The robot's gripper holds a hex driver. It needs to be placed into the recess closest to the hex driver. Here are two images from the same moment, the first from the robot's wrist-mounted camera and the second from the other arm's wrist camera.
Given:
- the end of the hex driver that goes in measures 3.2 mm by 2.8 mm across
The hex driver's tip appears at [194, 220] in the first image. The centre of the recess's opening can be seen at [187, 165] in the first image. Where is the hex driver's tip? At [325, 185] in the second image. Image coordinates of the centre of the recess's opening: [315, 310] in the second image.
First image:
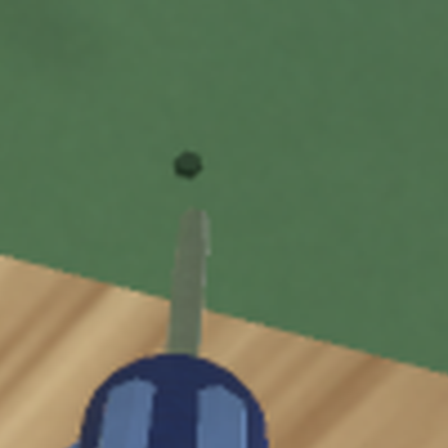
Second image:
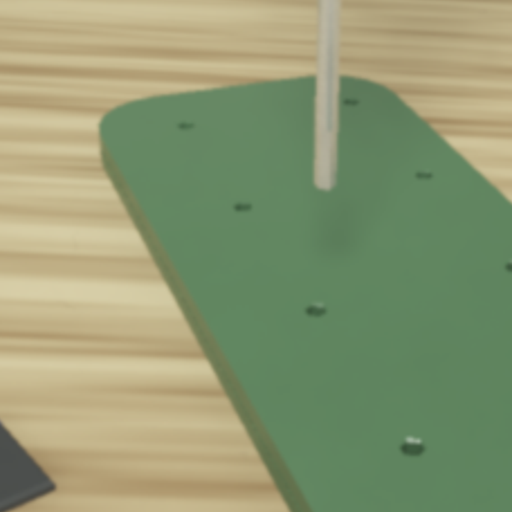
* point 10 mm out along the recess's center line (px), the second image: [316, 256]

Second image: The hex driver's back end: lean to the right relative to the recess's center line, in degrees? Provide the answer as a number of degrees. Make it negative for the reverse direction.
1

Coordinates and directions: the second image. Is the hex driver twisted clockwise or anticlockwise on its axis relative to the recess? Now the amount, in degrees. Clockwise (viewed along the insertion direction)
Unclear from this view: probably between 2 deg clockwise and 37 deg anticlockwise. A closer look or another angle would help.
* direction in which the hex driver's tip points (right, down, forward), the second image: [-0.09, 0.86, 0.51]
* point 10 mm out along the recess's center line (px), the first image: [180, 186]
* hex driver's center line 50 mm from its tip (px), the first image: [178, 385]
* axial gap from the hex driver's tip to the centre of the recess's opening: 24 mm

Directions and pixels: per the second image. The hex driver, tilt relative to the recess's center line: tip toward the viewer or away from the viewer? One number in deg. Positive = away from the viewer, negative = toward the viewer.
3
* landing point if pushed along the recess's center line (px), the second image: [324, 318]

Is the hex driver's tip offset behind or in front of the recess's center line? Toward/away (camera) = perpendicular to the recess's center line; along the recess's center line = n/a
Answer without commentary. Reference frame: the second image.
in front

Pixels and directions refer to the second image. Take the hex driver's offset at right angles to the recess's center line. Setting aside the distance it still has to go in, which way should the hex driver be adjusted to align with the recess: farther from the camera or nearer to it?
Farther
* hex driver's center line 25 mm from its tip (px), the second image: [328, 31]
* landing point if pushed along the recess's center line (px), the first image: [209, 167]

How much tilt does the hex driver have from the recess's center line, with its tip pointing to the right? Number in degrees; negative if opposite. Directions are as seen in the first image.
-3

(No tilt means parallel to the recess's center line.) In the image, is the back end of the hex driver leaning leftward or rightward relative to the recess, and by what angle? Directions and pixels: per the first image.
Rightward, 3°
